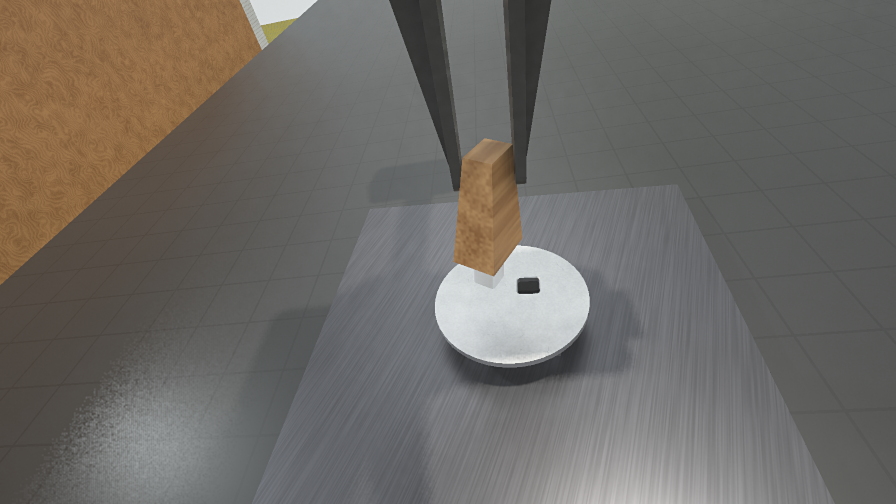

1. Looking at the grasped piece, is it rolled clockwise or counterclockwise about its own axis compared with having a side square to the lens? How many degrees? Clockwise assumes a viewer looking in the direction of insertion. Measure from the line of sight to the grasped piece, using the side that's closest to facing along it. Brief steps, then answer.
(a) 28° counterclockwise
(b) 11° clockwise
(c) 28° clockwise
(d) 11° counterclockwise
Across its leading end, its midline runs from x=478, y=274 to x=499, y=282
Square to the camera, that would run from x=476, y=278 to x=501, y=278
So it's rolled about 28° clockwise
=> c

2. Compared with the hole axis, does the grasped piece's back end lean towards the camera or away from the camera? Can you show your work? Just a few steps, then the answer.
Leading end at x=488, y=278
30 mm back along its center line: x=488, y=202
If it were straight, that would be at x=476, y=205
The difference has a component of 2.0 px away from the camera
At about 2.11 px/mm, that's 2.0 / 2.11 = 0.9 mm
Its back end leans asin(0.9 / 30) = 2° that way, so its leading end points towards the camera
=> Away

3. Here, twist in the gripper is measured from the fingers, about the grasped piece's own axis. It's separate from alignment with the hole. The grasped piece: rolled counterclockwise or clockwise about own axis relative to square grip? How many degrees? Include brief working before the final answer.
Across its leading end, its midline runs from x=478, y=274 to x=499, y=282
Square in the fingers, that would run from x=476, y=278 to x=501, y=278
So it's rolled about 30° clockwise
=> Clockwise, 30°

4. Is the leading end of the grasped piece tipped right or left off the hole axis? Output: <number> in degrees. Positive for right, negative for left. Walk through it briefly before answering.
Leading end at x=488, y=278
30 mm back along its center line: x=488, y=202
If it were straight, that would be at x=476, y=205
The difference has a component of 11.9 px right
At about 3.56 px/mm, that's 11.9 / 3.56 = 3.3 mm
Its back end leans asin(3.3 / 30) = 6° that way, so its leading end points left
=> -6

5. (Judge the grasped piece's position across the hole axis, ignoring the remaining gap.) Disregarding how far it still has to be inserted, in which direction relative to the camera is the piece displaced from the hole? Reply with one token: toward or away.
toward

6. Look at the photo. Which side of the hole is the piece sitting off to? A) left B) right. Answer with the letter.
A

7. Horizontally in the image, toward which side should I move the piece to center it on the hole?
The right.

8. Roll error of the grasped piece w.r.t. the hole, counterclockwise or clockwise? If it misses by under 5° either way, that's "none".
Clockwise

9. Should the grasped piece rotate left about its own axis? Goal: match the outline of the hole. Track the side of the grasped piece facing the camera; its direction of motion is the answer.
No
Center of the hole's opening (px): x=528, y=285
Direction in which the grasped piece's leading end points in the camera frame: [0.07, 0.76, 0.65]
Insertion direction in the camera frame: [0.18, 0.73, 0.66]
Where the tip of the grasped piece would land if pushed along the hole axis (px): x=494, y=311
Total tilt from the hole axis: 7°
